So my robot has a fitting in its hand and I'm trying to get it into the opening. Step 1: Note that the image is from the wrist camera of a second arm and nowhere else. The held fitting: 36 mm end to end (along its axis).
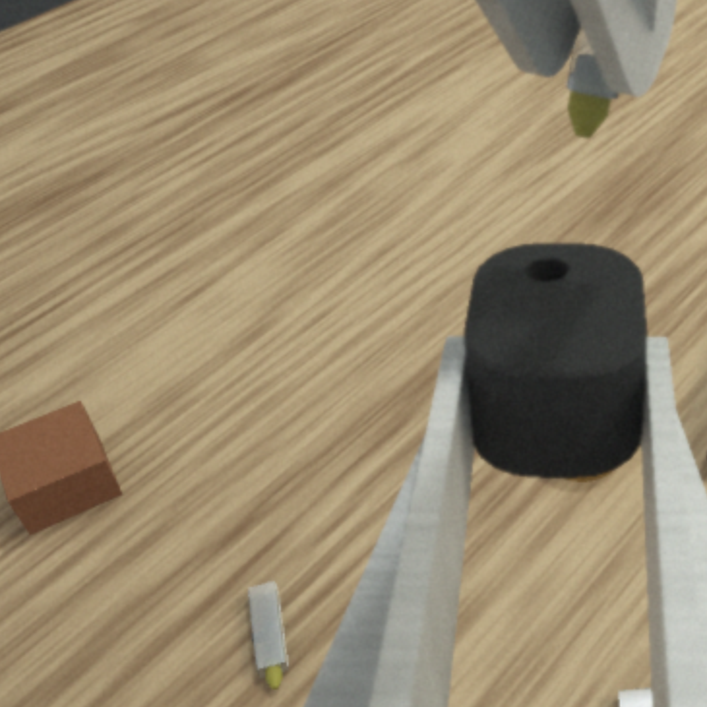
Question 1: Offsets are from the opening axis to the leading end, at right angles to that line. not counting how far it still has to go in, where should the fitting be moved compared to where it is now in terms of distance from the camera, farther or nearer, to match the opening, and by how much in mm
nearer, 1 mm

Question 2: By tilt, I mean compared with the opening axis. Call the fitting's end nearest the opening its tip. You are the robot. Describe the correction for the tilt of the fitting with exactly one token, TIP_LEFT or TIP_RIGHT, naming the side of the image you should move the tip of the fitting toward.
TIP_RIGHT

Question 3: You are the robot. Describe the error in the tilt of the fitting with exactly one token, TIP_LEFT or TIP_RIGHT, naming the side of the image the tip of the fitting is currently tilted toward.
TIP_LEFT

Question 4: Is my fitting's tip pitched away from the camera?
No.

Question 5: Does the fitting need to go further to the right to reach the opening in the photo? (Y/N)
N
